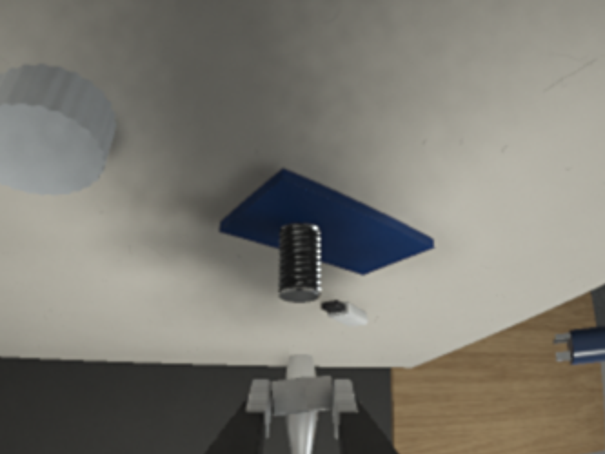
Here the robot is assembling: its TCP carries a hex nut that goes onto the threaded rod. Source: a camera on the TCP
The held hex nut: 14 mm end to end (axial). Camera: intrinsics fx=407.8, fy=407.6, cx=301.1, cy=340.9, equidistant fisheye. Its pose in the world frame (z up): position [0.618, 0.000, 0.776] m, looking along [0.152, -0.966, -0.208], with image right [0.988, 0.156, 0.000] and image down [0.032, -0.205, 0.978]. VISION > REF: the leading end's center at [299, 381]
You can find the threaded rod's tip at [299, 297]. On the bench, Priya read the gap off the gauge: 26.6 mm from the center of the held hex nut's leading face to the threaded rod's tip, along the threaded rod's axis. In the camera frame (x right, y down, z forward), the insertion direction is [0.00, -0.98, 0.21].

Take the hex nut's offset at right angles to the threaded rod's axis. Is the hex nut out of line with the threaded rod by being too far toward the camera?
No
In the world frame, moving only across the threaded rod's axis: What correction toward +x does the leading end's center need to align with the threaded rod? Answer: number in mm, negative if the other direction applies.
-5.6
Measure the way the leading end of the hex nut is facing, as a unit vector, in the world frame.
[-0.11, -0.02, -0.99]
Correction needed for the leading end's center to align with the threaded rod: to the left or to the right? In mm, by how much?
0.0 mm
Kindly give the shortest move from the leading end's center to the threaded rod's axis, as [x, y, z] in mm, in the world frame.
[-5.6, 36.8, 0.0]
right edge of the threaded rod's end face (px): [319, 297]
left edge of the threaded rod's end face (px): [279, 297]
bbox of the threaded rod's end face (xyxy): [279, 290, 319, 303]
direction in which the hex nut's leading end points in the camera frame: [-0.11, -0.97, 0.21]
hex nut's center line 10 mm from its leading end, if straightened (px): [299, 403]
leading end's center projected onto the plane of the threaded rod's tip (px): [299, 322]
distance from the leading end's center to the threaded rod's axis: 37.2 mm
